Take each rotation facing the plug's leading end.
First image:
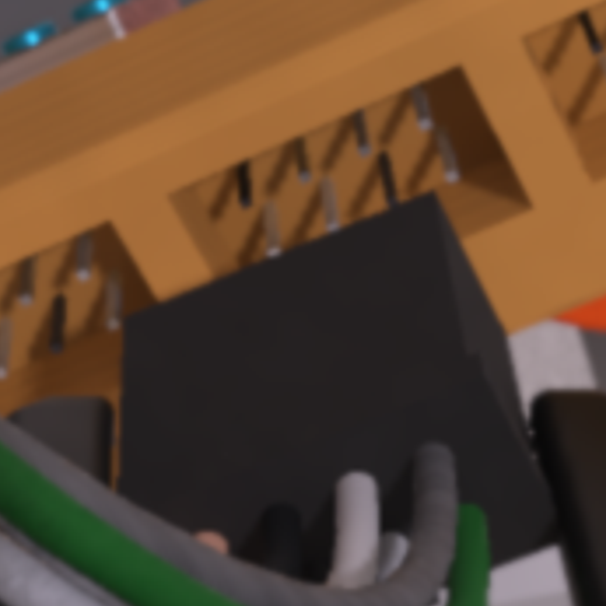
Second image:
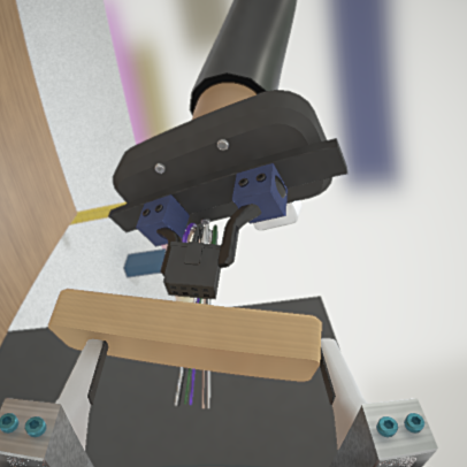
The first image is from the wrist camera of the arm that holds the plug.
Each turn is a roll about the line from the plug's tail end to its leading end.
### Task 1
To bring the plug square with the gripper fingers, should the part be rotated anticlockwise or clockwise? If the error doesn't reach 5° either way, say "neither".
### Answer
Anticlockwise
